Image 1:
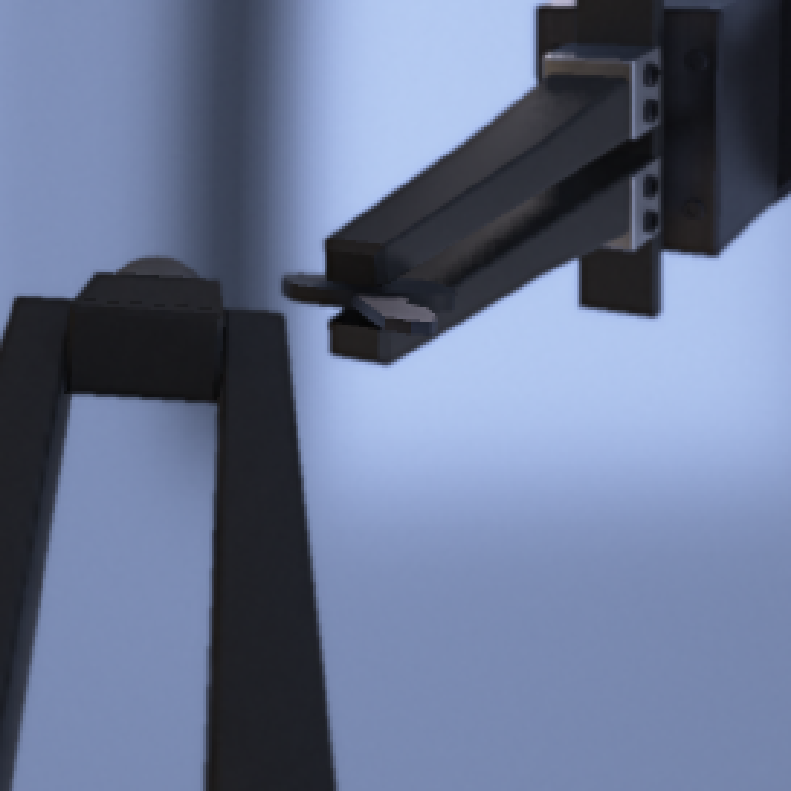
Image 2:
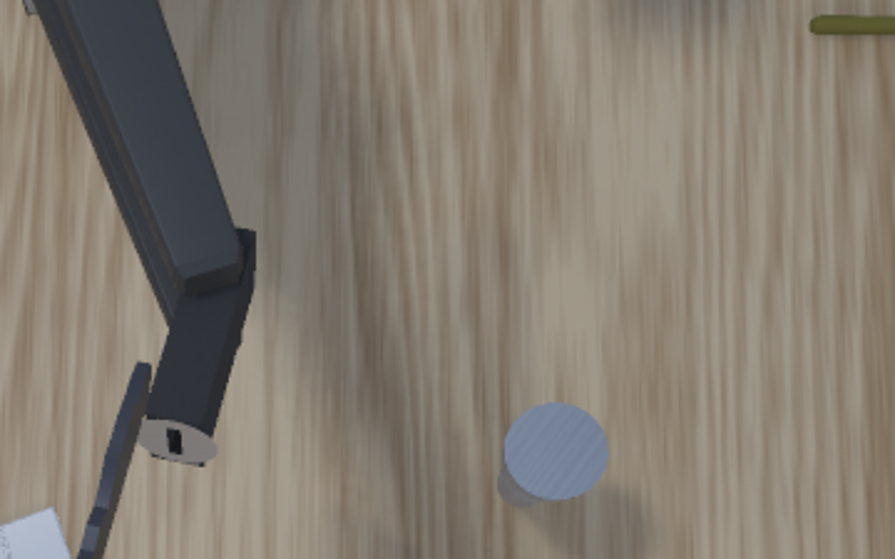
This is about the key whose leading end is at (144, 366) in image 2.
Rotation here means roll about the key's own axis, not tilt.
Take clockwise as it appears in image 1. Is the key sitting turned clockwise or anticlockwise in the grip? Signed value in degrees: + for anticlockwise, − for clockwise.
-8
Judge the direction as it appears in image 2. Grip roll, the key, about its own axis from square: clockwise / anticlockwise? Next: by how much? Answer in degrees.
8 degrees anticlockwise
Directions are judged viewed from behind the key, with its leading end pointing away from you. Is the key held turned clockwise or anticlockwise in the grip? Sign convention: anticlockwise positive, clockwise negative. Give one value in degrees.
8
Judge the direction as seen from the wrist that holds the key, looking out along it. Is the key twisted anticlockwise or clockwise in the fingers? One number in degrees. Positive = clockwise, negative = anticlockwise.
-8
